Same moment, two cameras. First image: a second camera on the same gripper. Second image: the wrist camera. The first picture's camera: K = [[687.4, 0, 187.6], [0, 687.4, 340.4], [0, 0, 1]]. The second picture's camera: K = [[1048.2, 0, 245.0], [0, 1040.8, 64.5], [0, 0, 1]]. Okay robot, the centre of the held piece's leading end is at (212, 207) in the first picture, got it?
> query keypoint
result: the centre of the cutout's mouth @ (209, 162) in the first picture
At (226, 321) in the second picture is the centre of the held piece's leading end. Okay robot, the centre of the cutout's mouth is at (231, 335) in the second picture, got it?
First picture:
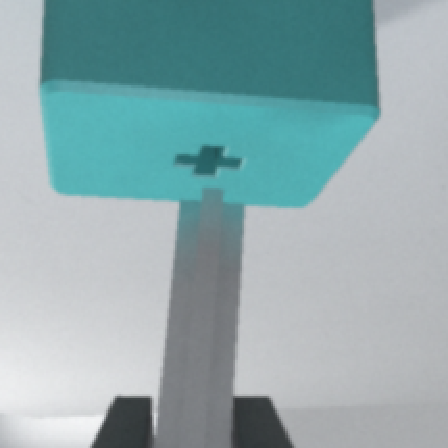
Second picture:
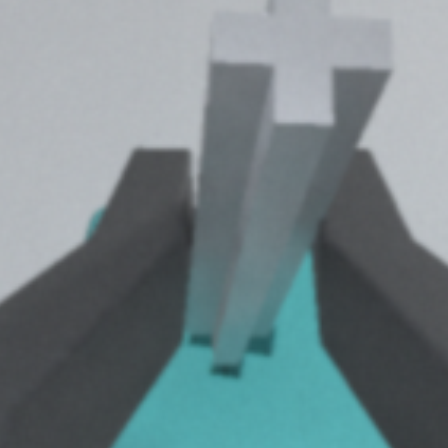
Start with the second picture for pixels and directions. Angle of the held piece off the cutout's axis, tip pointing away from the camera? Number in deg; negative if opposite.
+13
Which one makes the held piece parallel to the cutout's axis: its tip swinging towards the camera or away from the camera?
towards
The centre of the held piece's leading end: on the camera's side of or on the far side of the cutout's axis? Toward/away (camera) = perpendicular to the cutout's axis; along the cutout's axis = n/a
camera's side
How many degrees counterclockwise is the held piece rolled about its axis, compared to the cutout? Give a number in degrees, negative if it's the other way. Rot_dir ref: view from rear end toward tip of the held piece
+9
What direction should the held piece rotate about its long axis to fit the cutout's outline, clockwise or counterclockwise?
clockwise
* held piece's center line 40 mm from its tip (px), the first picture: (195, 403)
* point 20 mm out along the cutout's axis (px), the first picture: (209, 258)
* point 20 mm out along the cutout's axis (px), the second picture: (228, 278)
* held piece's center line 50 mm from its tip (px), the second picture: (253, 223)
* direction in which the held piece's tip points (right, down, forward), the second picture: [-0.07, 0.43, 0.90]
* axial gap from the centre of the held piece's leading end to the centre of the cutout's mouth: 10.5 mm
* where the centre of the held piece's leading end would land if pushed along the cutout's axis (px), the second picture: (228, 349)
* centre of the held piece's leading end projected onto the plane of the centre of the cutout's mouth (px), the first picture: (211, 157)
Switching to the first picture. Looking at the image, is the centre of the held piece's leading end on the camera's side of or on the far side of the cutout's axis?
camera's side
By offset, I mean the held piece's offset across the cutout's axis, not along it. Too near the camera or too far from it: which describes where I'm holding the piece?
Too near the camera.
